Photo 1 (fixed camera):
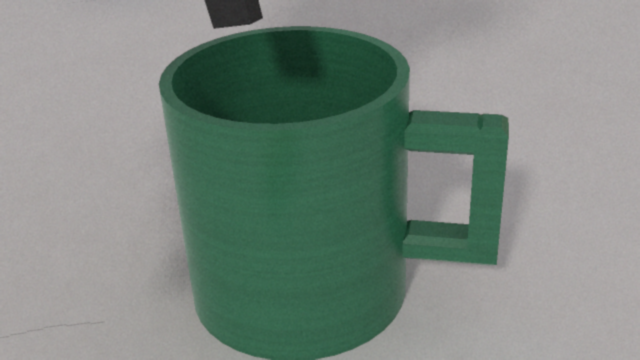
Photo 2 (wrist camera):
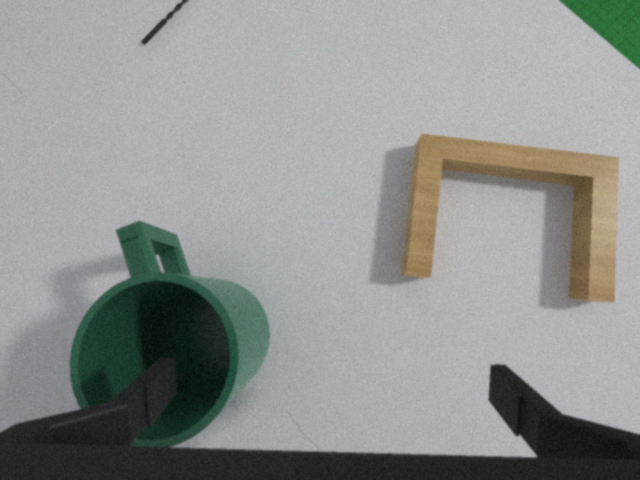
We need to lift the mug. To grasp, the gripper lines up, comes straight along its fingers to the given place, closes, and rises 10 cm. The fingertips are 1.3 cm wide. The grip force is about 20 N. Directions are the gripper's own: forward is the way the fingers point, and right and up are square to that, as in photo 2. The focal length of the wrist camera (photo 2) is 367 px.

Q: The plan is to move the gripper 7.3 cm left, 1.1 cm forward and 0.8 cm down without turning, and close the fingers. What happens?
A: The fingers miss it, and close on air.

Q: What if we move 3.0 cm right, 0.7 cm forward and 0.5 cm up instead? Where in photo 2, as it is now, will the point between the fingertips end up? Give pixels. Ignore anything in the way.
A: (412, 358)

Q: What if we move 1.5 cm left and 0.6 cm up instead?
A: (288, 361)
